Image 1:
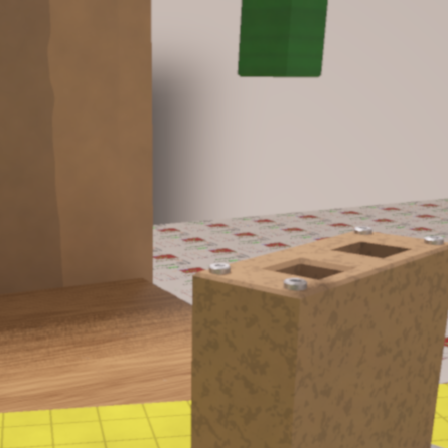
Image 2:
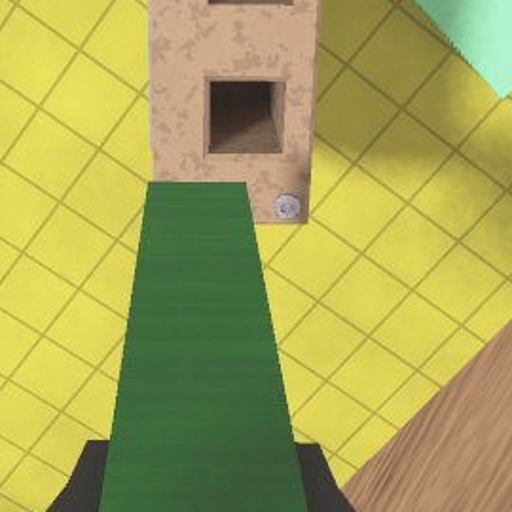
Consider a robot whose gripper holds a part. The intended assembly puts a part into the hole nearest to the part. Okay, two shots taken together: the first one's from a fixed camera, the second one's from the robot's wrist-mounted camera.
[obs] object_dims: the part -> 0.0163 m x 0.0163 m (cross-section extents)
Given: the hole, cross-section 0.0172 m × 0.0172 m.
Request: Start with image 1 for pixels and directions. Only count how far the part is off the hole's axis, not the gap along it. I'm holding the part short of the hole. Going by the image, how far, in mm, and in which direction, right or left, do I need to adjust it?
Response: 11 mm, right

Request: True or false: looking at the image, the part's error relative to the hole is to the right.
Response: False

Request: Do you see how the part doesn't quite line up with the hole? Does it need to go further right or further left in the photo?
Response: It needs to go further right.

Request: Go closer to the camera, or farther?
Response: Closer.

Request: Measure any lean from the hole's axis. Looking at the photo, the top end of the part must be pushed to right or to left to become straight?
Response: left

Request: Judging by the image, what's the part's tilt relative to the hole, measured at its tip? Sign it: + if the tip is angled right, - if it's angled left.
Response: -2°
